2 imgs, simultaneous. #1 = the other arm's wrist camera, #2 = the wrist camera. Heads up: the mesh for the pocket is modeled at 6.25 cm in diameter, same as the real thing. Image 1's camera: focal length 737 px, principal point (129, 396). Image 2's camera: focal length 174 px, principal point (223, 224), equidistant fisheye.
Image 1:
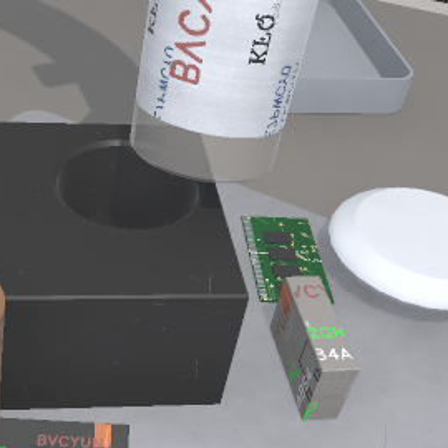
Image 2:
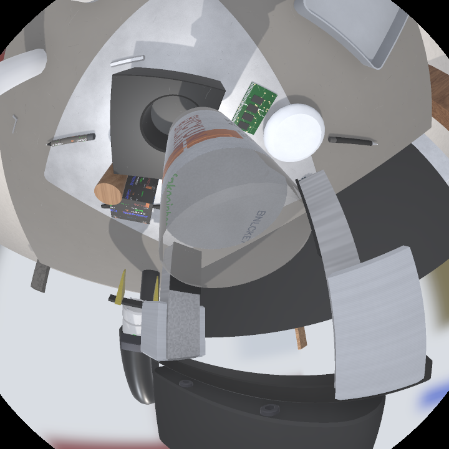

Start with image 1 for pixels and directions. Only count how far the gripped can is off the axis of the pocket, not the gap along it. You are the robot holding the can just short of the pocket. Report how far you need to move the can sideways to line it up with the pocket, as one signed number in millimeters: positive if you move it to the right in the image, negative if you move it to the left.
-29.2 mm
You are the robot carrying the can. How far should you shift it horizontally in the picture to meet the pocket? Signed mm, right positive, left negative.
-29.2 mm
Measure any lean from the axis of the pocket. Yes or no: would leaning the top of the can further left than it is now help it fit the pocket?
yes
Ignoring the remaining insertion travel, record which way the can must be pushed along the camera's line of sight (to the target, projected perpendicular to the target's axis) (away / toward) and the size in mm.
Toward, 5.7 mm
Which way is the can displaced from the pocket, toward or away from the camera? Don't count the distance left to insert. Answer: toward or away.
away
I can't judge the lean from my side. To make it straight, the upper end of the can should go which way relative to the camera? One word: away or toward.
toward
